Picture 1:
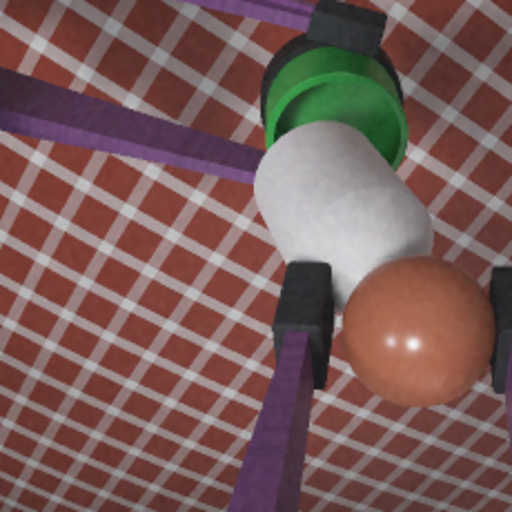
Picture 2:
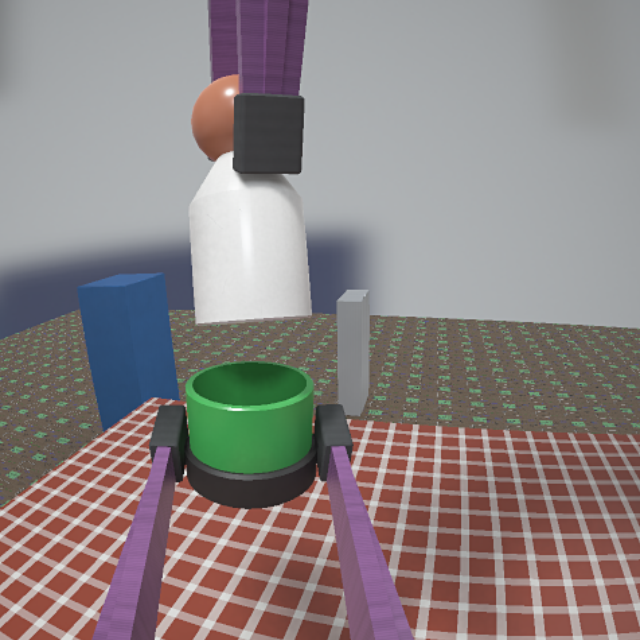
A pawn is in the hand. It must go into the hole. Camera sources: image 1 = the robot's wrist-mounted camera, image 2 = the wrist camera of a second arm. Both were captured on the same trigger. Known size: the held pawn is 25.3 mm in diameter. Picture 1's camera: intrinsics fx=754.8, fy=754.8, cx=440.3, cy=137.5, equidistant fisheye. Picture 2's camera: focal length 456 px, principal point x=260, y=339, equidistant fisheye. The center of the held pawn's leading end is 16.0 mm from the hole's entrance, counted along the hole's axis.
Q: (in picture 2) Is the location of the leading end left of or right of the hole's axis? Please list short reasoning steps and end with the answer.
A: Leading end at x=254, y=322, hole at x=249, y=381
Gap along the axis ≈ 16.0 mm
Pushed straight in, it lands at x=255, y=390
Its miss has a component of 5.5 px right
Scale that way ≈ 4.27 px/mm
Offset = 5.5 / 4.27 = 1.3 mm
So: Right

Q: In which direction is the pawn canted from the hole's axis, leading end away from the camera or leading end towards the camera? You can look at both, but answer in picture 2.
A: Towards

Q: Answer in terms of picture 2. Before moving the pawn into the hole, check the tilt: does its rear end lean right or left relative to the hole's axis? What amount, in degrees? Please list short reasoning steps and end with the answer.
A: Leading end at x=254, y=322
50 mm back along its center line: x=239, y=110
If it were straight, that would be at x=251, y=89
The difference has a component of 12.4 px left
At about 4.53 px/mm, that's 12.4 / 4.53 = 2.7 mm
Its rear end leans asin(2.7 / 50) = 3° that way, so its leading end points right
So: Left, 3°

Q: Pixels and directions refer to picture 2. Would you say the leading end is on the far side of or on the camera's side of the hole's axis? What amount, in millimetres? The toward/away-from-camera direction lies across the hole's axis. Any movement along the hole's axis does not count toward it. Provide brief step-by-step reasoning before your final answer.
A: Picture 2: leading end at x=254, y=322, hole at x=249, y=381
Picture 1: leading end at x=316, y=179, hole at x=337, y=140
Let g be the gap along the axis, d the offset away from picture 2's camera, and s the offset to the right in picture 2
s ≈ 1.3 mm
In picture 2 it looks 12.9 mm out along the axis: 0.93 g + 0.37 d = 12.9
In picture 1 it looks -5.3 mm across the axis (right is positive): 0.93 d - 0.37 s = -5.3
Solving: g = 15.9 mm, d = -5.2 mm
So: Camera's side, 5.2 mm
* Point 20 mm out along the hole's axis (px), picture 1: x=345, y=188
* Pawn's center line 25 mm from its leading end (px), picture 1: x=363, y=249
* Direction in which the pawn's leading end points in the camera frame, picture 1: [-0.45, -0.43, 0.78]
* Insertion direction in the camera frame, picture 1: [-0.20, -0.45, 0.87]
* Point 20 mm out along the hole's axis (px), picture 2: x=247, y=299
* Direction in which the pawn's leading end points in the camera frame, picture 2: [0.07, 1.00, 0.03]
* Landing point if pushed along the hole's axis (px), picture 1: x=312, y=141

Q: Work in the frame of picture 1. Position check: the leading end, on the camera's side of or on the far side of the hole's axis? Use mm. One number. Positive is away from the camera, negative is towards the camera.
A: -0.5
